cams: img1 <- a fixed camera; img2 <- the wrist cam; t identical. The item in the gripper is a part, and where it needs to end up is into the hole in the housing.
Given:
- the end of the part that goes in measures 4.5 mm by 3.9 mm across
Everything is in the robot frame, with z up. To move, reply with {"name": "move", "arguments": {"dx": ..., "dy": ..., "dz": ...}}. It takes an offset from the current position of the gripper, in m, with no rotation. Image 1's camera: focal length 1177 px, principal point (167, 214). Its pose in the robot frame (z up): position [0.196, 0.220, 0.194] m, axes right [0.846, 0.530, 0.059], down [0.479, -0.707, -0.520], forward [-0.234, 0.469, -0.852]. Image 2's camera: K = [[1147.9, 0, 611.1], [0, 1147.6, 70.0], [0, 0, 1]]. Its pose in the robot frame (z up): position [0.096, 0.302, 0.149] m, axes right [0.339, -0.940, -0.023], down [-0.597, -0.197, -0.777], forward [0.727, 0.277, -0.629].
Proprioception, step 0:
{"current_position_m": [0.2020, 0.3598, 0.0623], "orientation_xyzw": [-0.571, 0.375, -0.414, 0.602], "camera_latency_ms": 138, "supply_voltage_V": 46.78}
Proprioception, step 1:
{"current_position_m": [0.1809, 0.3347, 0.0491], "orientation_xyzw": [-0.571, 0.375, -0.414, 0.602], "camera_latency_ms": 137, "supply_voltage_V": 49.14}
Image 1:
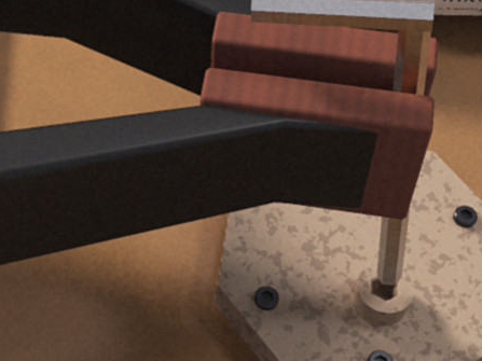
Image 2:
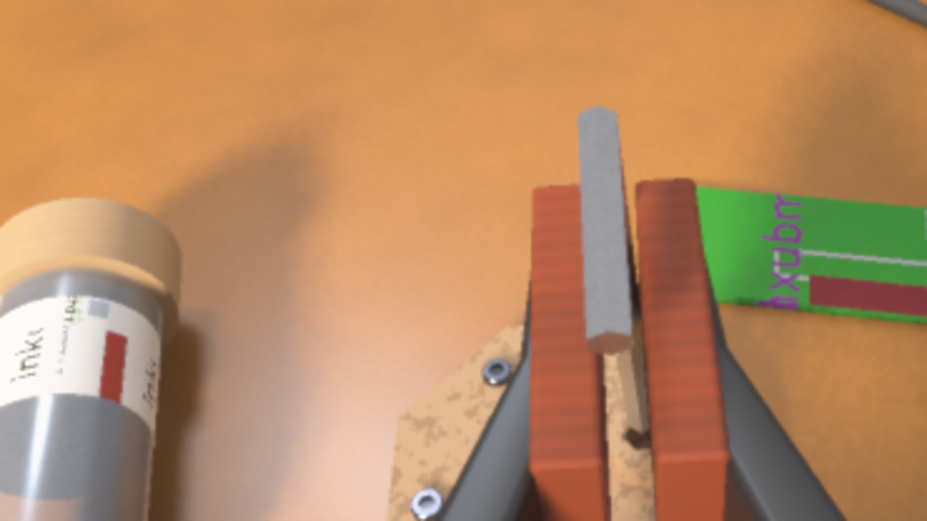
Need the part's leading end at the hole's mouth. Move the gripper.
{"name": "move", "arguments": {"dx": 0.0003, "dy": 0.0000, "dz": -0.0040}}
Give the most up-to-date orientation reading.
[-0.571, 0.375, -0.414, 0.602]
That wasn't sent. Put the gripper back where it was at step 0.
{"name": "move", "arguments": {"dx": 0.0211, "dy": 0.0251, "dz": 0.0132}}
